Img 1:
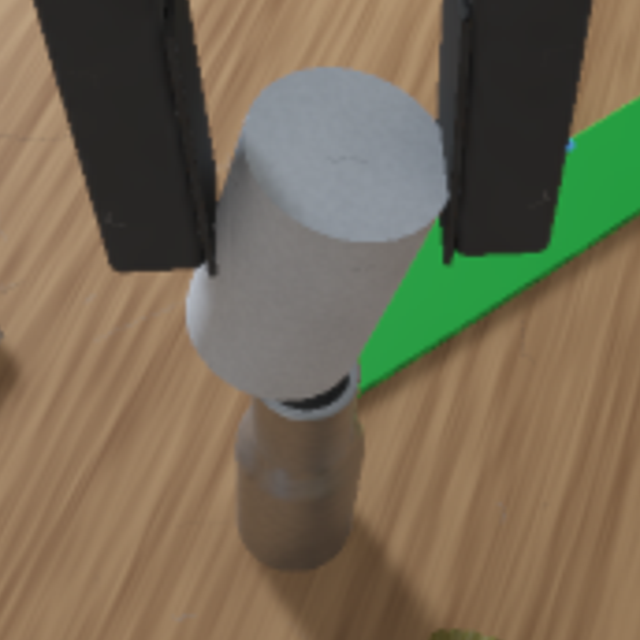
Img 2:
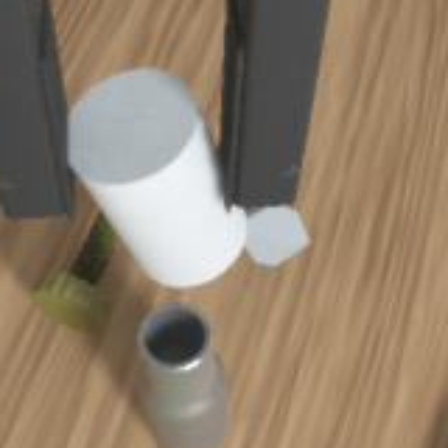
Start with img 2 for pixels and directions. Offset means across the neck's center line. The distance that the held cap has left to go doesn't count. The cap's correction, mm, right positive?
-5 mm
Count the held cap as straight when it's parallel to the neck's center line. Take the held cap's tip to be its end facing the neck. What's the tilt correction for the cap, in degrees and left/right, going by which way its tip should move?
11.8° left
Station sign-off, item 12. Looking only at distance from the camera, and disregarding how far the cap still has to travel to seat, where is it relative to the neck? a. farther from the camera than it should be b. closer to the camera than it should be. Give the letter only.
a
